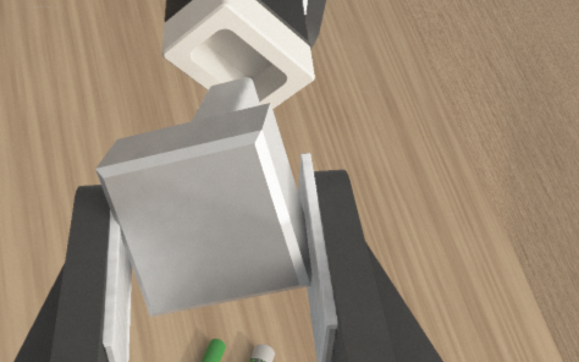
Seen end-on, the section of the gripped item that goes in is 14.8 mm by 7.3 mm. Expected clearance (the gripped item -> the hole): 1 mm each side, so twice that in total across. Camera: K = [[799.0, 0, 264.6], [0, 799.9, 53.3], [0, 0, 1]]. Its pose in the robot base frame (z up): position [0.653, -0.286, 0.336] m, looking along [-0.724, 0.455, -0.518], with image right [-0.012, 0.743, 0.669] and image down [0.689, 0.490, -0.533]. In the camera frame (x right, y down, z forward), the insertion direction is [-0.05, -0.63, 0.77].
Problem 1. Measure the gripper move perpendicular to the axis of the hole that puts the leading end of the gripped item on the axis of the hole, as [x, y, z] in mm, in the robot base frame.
[0.0, 0.3, -0.4]
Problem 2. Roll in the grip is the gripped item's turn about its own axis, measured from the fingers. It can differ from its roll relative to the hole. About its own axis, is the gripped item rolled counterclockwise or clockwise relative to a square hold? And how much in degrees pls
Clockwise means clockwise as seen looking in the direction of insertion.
14.8° counterclockwise
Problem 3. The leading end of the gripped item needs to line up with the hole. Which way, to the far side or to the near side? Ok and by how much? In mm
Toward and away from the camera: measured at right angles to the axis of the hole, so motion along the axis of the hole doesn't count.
0.5 mm to the far side
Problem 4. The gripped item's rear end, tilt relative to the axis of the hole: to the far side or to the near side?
near side
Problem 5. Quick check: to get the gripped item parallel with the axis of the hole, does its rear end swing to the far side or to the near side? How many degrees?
22.9° to the far side
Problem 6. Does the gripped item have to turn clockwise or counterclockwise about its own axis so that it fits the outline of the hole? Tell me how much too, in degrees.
25.3° counterclockwise
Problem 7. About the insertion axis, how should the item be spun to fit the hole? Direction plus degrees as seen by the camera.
CCW 25.3°
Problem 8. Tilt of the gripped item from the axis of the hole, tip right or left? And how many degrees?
9.0° right
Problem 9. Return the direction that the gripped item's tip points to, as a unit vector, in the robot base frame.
[-0.89, 0.38, -0.26]
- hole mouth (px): [239, 67]
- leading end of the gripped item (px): [242, 124]
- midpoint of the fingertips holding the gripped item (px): [214, 189]
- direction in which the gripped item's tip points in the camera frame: [0.11, -0.29, 0.95]
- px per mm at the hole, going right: 5.8
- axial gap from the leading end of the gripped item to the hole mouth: 14.4 mm
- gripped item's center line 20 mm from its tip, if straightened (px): [247, 225]
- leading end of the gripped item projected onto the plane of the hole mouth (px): [240, 65]
